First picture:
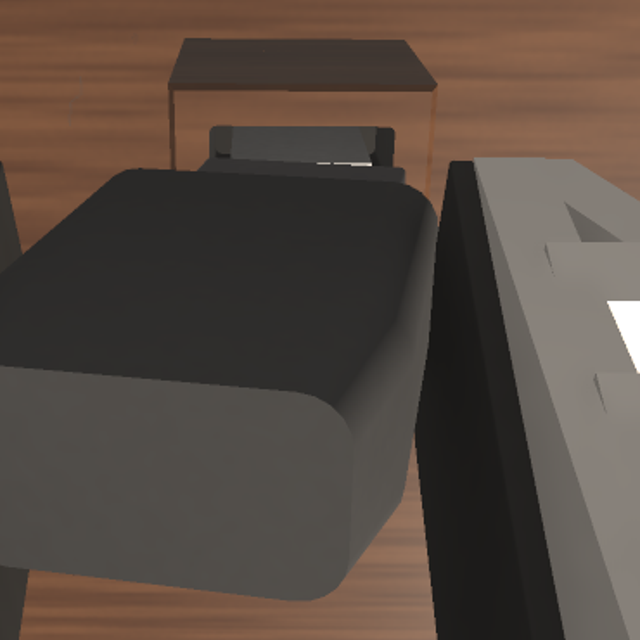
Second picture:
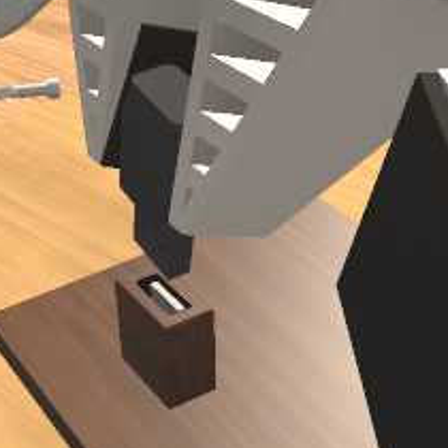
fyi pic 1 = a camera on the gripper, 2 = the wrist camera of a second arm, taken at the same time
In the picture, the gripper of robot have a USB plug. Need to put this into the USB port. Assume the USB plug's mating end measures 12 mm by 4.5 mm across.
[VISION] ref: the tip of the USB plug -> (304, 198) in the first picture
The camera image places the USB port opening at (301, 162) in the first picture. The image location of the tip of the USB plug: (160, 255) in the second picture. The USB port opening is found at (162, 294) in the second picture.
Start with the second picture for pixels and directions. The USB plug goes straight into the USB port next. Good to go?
Not yet. Swing the USB plug's back end 6° left and 10° farther from the camera, pivoting on its leading end. Then guide it straight in.
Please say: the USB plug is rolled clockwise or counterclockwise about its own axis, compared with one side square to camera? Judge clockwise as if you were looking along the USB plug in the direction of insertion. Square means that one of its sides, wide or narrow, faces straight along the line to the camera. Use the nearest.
counterclockwise
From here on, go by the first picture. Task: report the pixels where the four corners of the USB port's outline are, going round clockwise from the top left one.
(209, 125), (395, 126), (391, 198), (210, 197)
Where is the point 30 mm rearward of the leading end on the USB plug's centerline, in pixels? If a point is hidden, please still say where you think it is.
(173, 428)
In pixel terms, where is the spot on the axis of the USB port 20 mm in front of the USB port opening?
(315, 262)
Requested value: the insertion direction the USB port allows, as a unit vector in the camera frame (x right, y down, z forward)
[0.00, -0.46, 0.89]
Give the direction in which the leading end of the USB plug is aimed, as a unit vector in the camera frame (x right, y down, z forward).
[0.20, -0.45, 0.87]
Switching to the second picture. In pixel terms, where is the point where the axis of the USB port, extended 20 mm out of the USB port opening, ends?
(157, 199)
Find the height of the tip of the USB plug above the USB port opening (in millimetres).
8.6 mm
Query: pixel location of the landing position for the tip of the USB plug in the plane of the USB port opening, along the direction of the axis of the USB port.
(163, 294)
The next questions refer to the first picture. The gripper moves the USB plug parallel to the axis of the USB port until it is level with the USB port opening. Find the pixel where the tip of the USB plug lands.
(299, 162)
